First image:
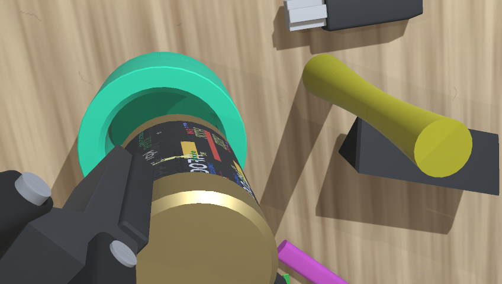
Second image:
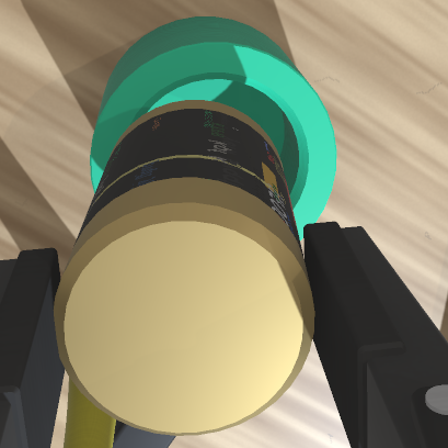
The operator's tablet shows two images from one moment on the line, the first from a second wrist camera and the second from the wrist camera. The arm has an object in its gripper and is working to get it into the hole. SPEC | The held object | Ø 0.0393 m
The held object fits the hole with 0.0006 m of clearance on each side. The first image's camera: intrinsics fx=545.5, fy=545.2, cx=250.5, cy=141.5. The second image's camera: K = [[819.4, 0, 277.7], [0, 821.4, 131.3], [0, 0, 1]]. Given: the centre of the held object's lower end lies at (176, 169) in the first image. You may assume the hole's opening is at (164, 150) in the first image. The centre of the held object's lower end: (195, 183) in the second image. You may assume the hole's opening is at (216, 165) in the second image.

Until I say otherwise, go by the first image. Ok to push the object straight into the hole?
No. Swing the object's rear end 3° to the left and 3° nearer to the camera, pivoting on its leading end. Move the object 4.0 mm to the left and 3.4 mm nearer to the camera. Then guide it straight in.
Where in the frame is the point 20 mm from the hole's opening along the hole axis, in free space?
(163, 169)
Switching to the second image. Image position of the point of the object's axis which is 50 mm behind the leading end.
(188, 288)
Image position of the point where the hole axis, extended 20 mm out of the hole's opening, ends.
(222, 195)
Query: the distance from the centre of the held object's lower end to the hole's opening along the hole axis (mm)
10.5 mm
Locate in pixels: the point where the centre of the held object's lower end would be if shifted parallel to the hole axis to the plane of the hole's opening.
(193, 167)
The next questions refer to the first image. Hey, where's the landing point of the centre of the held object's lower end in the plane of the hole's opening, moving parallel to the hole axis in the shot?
(175, 159)
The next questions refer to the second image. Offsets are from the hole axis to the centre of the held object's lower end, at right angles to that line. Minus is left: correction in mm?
5.3 mm
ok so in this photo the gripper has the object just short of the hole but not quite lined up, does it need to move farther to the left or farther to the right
farther to the right
